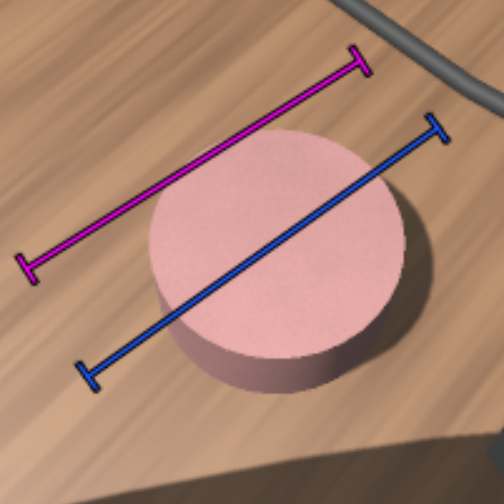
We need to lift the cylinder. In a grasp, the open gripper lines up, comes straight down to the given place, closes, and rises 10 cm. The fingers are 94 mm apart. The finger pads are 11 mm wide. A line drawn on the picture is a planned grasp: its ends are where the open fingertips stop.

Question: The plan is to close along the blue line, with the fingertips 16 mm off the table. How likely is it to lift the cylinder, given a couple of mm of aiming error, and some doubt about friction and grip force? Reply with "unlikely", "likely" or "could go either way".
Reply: likely
